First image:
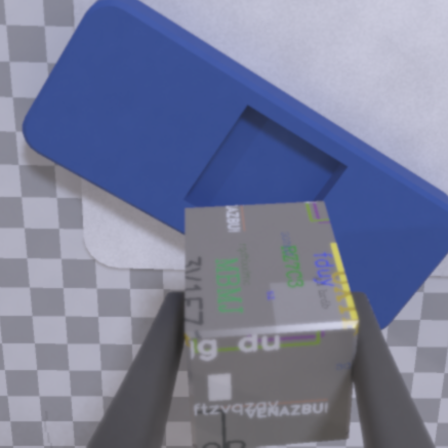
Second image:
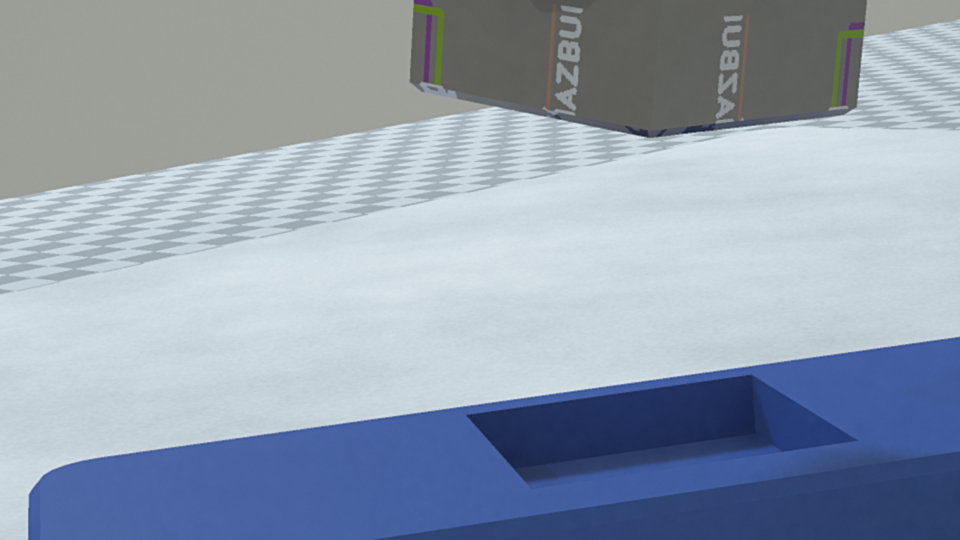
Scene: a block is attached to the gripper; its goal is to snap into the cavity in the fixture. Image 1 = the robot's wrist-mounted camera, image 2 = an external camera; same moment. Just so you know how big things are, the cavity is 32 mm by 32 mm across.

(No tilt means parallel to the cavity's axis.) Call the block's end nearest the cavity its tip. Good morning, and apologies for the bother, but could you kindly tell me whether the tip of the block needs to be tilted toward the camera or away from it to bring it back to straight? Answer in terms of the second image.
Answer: Toward
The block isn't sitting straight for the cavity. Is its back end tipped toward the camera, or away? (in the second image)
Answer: Toward
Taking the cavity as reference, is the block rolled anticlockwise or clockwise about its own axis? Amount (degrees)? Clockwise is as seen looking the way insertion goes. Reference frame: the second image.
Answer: anticlockwise, 34 degrees
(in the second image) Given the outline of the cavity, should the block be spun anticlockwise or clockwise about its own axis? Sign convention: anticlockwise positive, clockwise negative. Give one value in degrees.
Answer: -34
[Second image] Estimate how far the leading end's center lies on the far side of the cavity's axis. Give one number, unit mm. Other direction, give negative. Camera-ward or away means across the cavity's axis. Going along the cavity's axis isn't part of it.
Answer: -5.0
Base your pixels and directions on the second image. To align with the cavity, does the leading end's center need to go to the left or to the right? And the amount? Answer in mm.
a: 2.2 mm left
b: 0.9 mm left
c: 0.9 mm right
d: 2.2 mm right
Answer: b
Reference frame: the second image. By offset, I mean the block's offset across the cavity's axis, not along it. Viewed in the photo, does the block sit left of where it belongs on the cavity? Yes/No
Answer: No
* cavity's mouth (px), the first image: (265, 183)
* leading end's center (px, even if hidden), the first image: (254, 258)
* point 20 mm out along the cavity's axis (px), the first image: (267, 216)
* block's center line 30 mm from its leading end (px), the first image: (267, 353)
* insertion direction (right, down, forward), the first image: [-0.04, -0.35, 0.94]
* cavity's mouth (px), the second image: (650, 427)
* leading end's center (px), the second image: (632, 103)
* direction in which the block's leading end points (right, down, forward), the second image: [-0.06, 0.97, 0.22]
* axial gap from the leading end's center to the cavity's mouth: 33.2 mm
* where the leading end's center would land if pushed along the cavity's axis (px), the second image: (660, 438)
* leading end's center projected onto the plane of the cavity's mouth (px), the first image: (253, 196)
